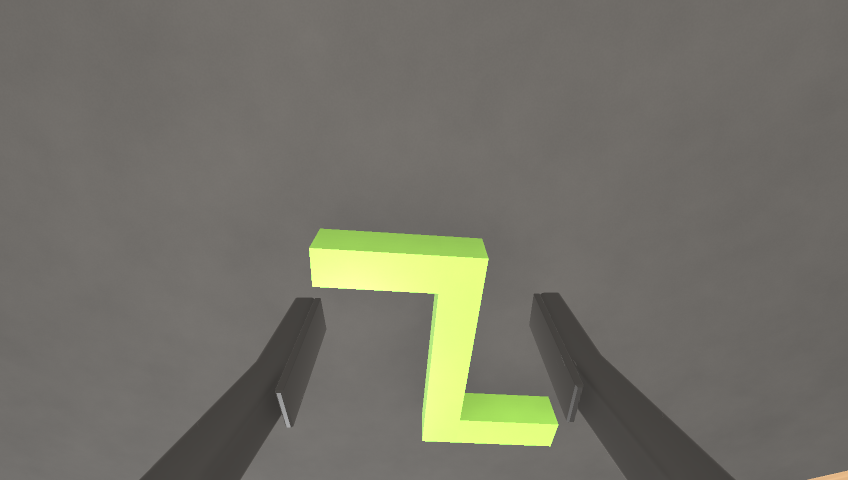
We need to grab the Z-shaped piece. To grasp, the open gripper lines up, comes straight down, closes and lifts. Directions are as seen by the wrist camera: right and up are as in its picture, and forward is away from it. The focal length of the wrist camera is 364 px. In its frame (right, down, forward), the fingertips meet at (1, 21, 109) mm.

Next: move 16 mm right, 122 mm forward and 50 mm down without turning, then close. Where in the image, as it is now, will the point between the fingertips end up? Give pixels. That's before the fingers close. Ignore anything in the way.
(450, 352)

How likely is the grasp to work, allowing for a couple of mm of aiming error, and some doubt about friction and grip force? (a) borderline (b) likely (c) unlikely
b
